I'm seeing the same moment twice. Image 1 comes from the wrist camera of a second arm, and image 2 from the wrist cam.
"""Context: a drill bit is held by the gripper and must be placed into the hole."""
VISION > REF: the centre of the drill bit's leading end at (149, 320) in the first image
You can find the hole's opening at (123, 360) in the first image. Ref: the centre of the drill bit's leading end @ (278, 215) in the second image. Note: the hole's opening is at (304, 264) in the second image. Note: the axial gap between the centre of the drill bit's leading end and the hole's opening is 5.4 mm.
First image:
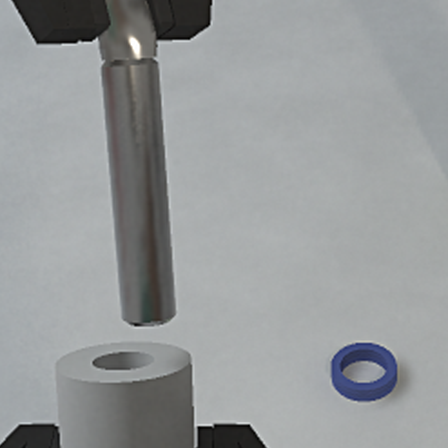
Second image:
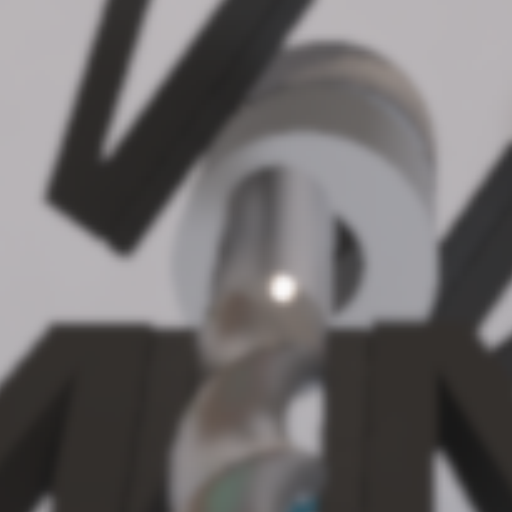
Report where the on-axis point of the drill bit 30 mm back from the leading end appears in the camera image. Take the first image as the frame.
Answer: (128, 49)
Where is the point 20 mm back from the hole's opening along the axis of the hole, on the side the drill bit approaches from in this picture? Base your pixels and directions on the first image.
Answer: (113, 189)
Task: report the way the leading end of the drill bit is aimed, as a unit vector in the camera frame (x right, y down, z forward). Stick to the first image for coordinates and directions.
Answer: [0.07, 0.98, 0.20]
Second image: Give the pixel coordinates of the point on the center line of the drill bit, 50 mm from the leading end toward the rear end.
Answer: (248, 481)
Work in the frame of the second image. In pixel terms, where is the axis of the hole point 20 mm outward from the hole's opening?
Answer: (287, 351)
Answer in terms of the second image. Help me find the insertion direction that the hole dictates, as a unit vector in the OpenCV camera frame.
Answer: [-0.01, -0.09, 1.00]
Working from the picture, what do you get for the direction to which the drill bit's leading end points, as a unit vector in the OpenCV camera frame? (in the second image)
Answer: [-0.04, -0.09, 1.00]
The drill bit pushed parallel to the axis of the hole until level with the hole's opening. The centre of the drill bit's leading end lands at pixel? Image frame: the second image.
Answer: (283, 196)
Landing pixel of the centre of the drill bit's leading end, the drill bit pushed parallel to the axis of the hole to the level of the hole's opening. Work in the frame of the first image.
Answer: (151, 366)
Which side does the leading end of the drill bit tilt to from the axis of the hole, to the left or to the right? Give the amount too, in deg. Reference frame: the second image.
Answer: left, 2 deg
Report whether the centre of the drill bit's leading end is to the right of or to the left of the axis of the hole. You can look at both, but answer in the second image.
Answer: left
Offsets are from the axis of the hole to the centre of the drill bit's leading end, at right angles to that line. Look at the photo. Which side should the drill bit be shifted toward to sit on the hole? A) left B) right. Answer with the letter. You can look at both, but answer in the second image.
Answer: B
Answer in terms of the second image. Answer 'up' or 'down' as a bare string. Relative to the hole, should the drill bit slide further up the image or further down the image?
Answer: down
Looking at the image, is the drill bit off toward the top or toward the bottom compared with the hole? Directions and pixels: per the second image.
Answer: It's off toward the top of the image.
